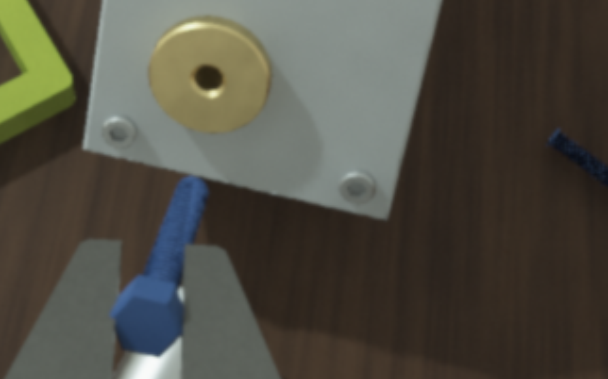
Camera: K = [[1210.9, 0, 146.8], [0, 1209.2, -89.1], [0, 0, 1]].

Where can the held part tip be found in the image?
(192, 191)
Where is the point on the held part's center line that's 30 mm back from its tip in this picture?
(149, 314)
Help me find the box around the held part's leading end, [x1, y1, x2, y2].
[176, 176, 208, 206]
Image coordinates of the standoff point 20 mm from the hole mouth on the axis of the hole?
(183, 151)
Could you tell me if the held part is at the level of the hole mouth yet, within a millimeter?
no
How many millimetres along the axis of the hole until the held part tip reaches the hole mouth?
34.2 mm
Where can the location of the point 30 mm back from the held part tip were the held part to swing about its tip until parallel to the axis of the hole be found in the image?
(138, 363)
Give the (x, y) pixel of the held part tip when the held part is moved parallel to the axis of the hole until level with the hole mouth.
(233, 61)
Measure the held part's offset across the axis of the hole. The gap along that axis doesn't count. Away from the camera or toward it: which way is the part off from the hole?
toward
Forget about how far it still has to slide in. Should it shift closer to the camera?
No
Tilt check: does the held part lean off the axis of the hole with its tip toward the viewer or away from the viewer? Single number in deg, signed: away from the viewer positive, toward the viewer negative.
11
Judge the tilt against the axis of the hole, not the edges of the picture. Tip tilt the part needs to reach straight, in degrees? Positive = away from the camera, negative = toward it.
-11°
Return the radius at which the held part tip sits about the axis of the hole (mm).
5.1 mm
